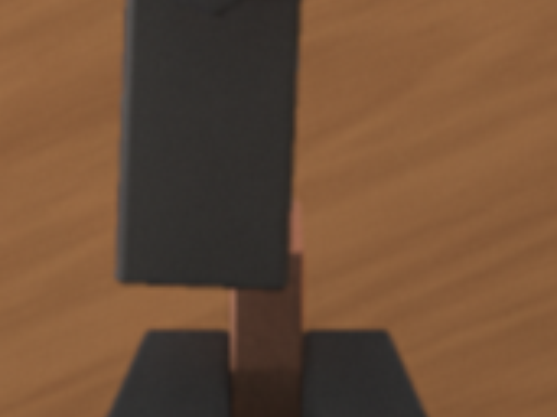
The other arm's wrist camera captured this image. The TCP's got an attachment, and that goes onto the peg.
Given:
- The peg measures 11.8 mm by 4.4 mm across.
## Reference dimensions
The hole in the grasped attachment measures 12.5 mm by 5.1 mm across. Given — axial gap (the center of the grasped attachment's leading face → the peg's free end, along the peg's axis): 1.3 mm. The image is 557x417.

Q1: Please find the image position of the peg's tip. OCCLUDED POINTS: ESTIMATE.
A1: (267, 224)

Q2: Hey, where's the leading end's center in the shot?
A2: (206, 248)

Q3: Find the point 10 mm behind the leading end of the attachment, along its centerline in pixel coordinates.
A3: (213, 76)

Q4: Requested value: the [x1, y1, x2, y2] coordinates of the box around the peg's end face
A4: [230, 200, 304, 251]

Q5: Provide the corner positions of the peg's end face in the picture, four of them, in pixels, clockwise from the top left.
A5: (234, 200), (300, 200), (304, 251), (230, 251)

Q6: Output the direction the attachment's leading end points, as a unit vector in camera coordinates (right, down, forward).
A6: [-0.04, 1.00, 0.08]

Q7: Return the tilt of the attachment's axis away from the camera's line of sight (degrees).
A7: 75°

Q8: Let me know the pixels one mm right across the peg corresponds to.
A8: 15.7

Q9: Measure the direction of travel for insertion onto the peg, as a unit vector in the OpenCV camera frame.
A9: [0.00, 0.99, 0.11]

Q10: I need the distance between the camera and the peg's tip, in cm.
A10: 10.6 cm

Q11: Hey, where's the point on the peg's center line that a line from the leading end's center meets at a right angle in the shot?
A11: (267, 204)

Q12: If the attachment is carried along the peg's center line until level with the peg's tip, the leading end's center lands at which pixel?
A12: (206, 270)

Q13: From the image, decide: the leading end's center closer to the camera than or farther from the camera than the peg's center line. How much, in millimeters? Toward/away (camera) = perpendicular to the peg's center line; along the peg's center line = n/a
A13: closer, 9.5 mm

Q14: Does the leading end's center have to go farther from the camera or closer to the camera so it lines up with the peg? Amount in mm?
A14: farther, 9.5 mm

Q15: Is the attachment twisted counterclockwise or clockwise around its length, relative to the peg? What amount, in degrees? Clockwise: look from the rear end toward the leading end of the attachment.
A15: 0°

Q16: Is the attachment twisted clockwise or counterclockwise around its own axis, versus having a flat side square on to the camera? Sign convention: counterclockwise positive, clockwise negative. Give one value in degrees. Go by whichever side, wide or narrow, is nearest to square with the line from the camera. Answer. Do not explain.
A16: -1

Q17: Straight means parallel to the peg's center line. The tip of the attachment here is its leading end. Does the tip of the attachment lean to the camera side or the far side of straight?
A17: It leans to the camera side, by 2°.

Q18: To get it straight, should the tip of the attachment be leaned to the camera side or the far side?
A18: Lean it 2° to the far side.

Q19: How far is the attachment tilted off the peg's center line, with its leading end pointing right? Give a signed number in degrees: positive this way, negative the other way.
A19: -3

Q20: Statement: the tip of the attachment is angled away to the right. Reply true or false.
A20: false
